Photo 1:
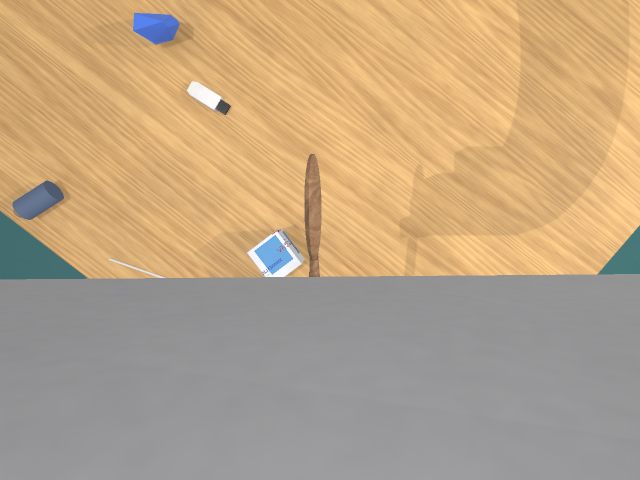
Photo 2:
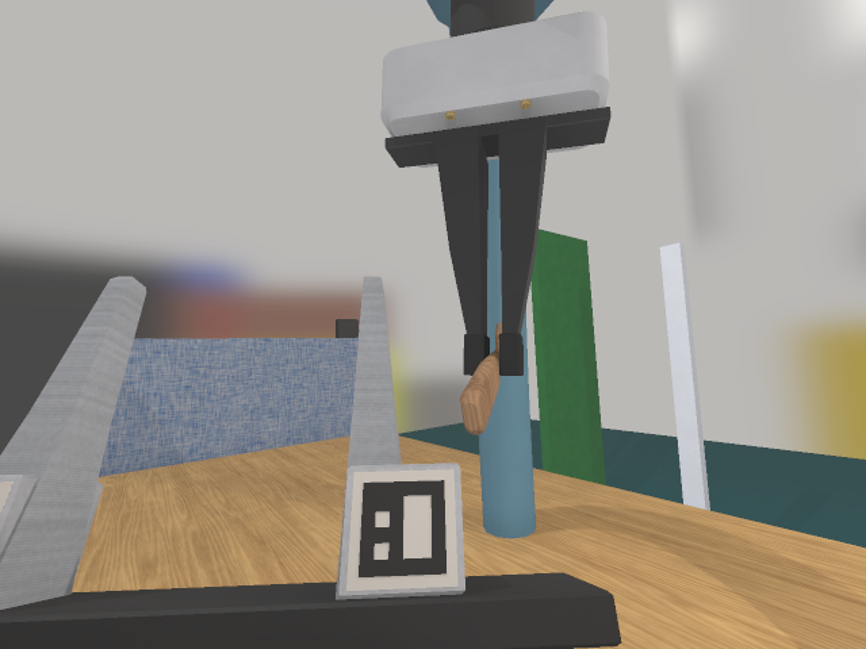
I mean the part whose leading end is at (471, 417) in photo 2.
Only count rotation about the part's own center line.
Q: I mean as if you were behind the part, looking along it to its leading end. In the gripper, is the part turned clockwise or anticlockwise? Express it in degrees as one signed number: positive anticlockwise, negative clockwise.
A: -6

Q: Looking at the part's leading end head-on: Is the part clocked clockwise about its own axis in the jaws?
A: No

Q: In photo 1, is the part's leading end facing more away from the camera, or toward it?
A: Away

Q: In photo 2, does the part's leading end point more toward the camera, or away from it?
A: Toward
